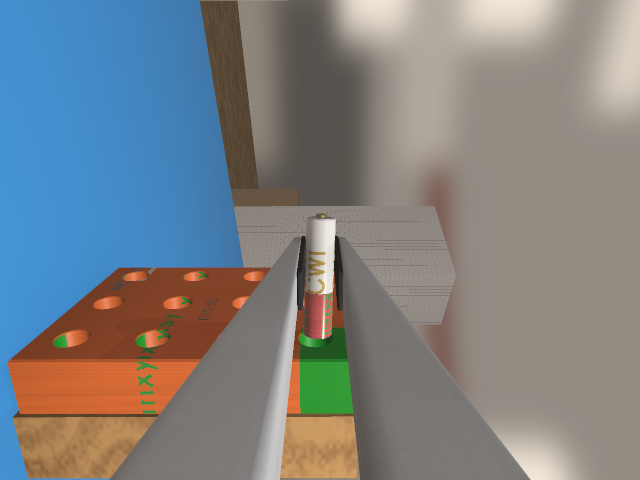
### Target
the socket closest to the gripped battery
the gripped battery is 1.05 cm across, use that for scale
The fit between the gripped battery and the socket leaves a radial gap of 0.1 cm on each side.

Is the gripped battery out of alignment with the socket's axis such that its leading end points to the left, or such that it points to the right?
left

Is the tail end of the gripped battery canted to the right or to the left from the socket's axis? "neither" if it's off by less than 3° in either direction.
neither

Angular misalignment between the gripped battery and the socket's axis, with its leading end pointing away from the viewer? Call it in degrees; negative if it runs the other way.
-9

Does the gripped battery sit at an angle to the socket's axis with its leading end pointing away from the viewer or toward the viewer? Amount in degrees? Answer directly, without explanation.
9° toward
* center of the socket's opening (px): (315, 337)
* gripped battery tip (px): (317, 334)
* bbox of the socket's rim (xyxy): [298, 329, 331, 346]
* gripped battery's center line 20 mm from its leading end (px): (319, 282)
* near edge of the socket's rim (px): (315, 346)
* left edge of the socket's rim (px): (298, 337)
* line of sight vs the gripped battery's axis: 69°
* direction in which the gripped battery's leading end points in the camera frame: [-0.03, 0.99, 0.16]
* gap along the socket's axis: 2 mm
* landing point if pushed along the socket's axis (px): (317, 338)
